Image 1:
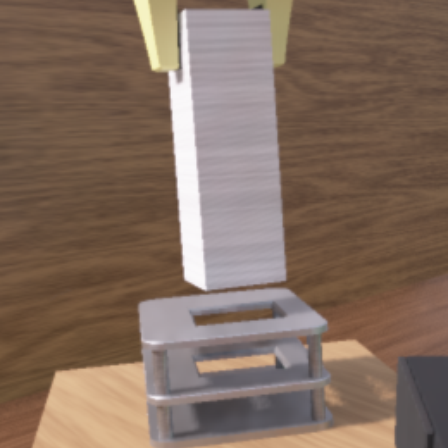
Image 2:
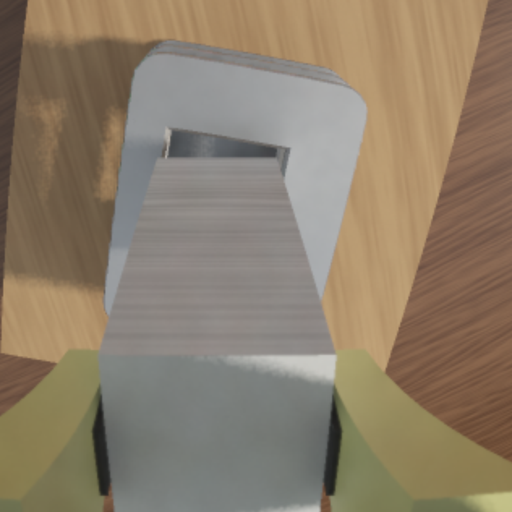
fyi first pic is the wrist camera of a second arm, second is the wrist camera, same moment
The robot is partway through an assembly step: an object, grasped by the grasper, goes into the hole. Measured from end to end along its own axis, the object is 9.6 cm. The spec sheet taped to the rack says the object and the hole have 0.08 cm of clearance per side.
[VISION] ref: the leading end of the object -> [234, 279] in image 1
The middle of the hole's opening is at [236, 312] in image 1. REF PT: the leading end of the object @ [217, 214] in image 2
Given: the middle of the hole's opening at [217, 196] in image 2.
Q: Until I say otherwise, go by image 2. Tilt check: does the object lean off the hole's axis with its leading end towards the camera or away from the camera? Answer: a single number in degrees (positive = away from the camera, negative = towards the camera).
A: 0

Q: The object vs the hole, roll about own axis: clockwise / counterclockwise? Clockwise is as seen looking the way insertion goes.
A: Counterclockwise

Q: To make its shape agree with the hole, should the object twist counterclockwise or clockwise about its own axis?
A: Clockwise

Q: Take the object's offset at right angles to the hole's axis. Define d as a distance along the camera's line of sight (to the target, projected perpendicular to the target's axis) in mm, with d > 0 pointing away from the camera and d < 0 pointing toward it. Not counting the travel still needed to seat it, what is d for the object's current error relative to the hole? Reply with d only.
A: 1.1
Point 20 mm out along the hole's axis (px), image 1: [233, 259]
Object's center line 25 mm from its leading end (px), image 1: [229, 213]
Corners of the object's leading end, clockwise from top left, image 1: [184, 279], [259, 270], [286, 280], [205, 290]
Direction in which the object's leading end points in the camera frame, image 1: [0.06, 0.99, 0.12]
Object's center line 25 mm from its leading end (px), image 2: [217, 251]
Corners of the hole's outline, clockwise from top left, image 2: [169, 130], [286, 150], [263, 258], [152, 240]
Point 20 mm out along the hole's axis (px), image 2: [217, 221]
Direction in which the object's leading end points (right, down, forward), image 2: [0.00, -0.40, 0.92]
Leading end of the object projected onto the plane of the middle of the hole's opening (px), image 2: [217, 199]
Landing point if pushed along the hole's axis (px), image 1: [236, 312]
